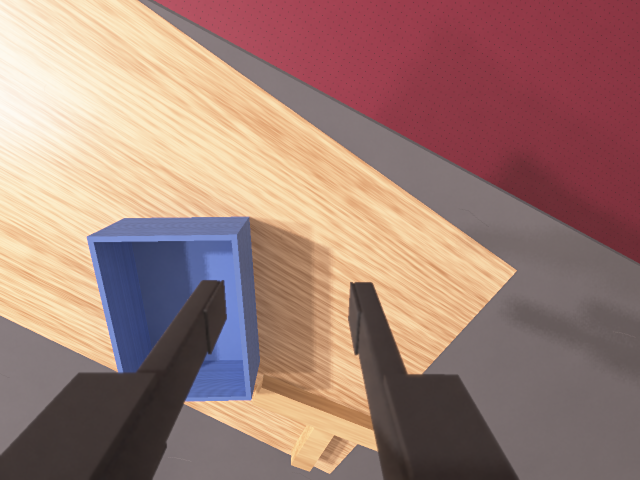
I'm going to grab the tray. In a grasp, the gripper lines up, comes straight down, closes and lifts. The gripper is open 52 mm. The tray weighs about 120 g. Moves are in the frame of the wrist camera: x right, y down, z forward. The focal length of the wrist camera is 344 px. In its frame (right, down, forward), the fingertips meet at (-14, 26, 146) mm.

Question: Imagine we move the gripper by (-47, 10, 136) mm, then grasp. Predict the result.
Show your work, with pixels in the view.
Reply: Open fingertips: (214, 283) and (278, 284)
Their height above the table: 19 mm
Way in: clear.
The fingers overlap it by 30 mm from their tips.
Width at the pads: 4 mm
Once gripped, the pads press on it head-on.
Weight: about 120 g
Center of mass: (190, 305), 53 mm horizontally from the middle of where it's gripped
The pads can hold that.
Answer: It's held firmly, and lifts cleanly.
